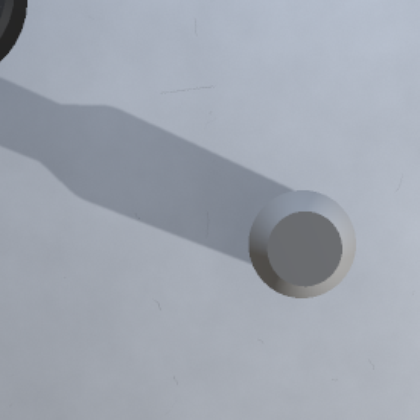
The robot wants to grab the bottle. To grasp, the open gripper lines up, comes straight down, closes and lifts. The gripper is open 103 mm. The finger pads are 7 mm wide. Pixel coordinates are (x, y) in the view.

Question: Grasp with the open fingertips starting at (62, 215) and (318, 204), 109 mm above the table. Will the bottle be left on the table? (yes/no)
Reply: yes
